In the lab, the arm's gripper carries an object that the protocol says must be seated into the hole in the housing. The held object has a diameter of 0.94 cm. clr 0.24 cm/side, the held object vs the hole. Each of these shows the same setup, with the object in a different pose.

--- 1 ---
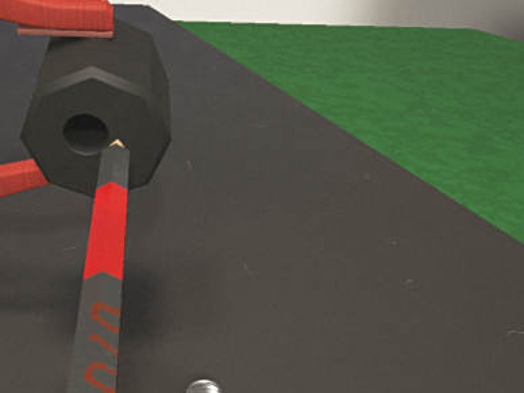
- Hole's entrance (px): (85, 134)
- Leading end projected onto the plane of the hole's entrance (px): (117, 137)
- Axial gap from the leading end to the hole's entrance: 2 mm

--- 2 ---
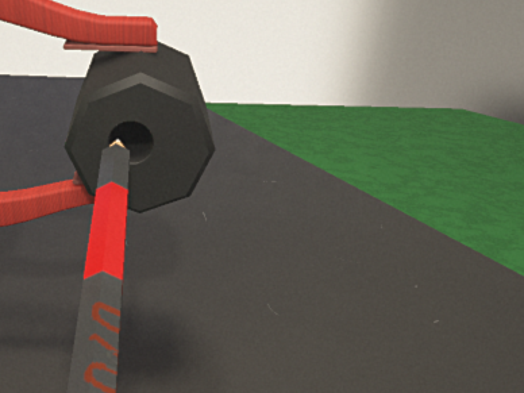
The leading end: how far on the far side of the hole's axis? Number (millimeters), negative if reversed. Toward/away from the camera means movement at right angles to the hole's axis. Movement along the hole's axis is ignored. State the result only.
0
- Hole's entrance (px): (130, 143)
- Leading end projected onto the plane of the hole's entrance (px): (117, 140)
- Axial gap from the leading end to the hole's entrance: 1 mm

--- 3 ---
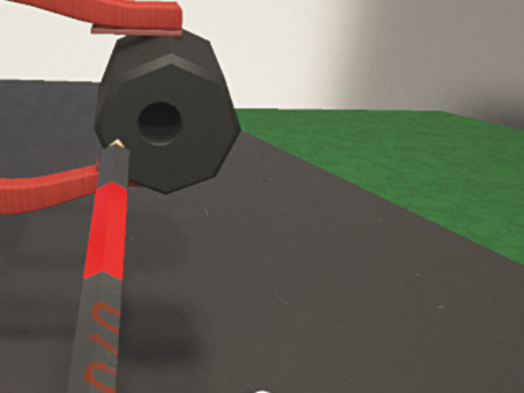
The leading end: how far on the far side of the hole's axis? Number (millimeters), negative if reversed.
2
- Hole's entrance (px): (159, 123)
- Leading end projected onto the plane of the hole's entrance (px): (117, 131)
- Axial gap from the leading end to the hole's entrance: 7 mm
